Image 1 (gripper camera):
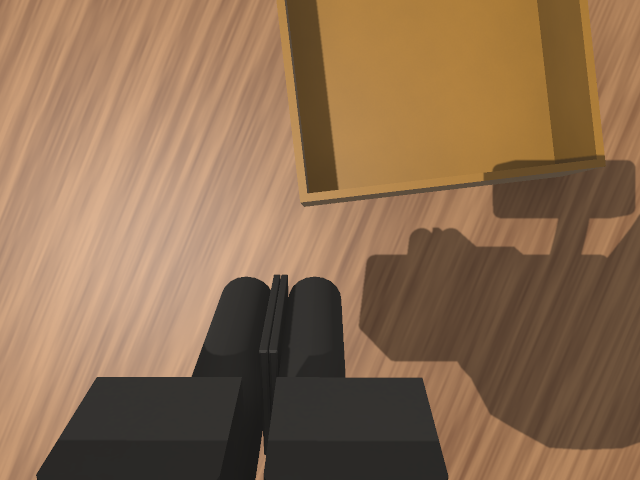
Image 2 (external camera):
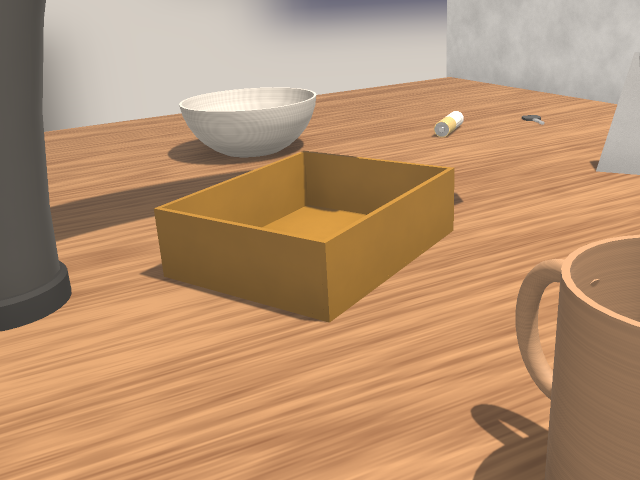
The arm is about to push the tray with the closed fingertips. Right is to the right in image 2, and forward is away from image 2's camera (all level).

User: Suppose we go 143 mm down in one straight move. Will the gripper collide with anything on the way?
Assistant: No.
